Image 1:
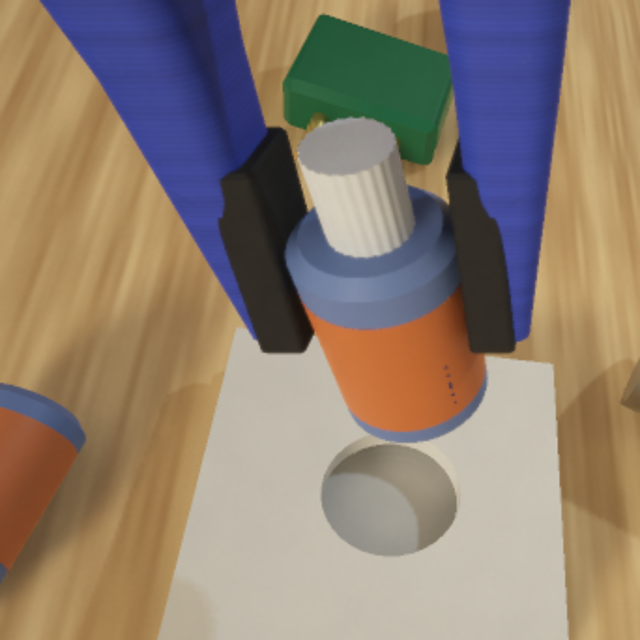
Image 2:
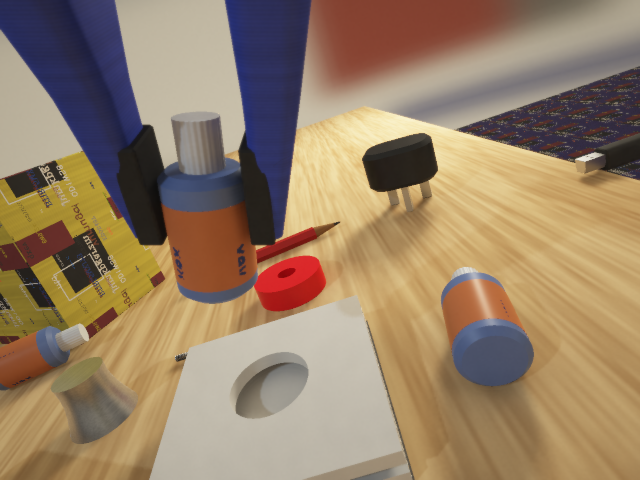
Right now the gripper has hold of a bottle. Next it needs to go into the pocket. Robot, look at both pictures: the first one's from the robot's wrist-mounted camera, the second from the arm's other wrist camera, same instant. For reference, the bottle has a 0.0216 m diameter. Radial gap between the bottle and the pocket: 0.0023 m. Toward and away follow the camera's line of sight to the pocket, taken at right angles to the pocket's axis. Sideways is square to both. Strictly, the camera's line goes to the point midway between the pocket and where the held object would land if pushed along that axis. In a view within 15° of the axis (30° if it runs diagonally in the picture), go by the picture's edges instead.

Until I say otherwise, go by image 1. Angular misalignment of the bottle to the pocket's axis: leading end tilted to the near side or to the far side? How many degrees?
0.6° to the near side

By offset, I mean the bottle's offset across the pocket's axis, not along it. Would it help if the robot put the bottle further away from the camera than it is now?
Yes

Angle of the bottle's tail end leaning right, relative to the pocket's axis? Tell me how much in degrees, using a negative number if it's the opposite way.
-17.7

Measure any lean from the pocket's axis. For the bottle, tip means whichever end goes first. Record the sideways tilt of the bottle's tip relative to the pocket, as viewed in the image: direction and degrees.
Right, 17.7°
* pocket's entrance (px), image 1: x=392, y=491
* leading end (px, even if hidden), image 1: x=419, y=391
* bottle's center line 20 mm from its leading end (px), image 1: x=393, y=304
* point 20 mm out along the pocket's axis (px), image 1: x=404, y=438
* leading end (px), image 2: x=219, y=284
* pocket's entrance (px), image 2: x=268, y=382
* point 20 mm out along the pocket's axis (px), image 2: x=244, y=334
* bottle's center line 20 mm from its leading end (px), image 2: x=210, y=219
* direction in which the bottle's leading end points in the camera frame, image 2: [0.00, 0.88, 0.47]
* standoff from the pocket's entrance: 37 mm
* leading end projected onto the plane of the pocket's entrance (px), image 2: x=267, y=379
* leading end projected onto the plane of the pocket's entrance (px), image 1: x=394, y=499
